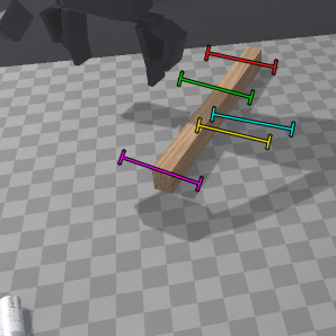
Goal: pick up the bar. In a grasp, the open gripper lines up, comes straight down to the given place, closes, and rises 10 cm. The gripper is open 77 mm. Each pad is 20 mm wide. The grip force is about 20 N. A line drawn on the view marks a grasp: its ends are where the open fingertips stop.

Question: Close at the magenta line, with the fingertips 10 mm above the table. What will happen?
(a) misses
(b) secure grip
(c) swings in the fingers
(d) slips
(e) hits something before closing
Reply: b
